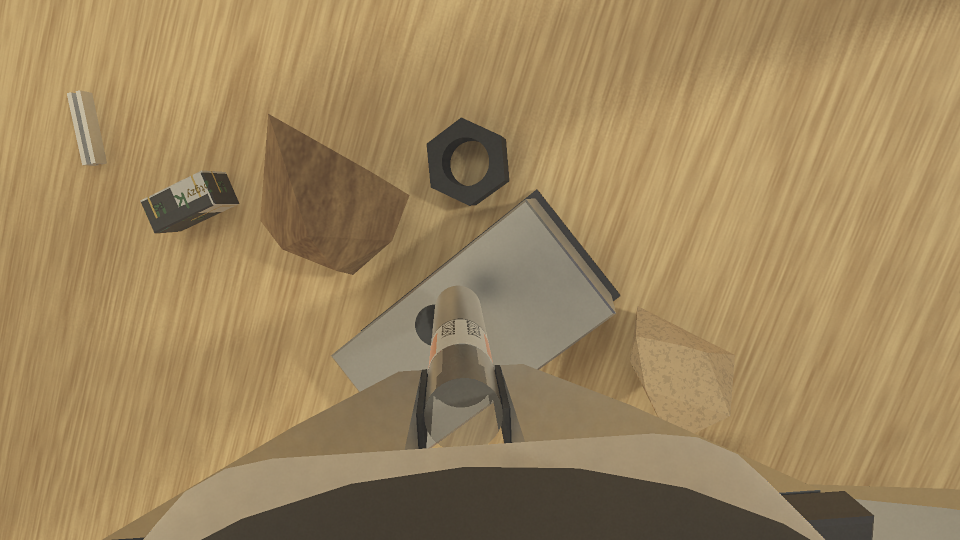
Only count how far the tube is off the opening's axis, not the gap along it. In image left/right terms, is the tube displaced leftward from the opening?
No

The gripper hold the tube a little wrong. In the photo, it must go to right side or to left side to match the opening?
Left side

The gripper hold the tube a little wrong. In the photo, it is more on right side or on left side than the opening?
Right side

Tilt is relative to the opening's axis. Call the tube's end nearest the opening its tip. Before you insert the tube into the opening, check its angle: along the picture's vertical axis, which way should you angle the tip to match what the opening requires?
Down

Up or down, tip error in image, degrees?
Up 3°

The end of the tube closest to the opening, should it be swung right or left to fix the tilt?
It should be swung right.

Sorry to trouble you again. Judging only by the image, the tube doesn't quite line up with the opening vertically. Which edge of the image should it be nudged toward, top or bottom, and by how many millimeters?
Bottom, 12.0 mm

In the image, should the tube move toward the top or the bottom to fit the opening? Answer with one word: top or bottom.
bottom
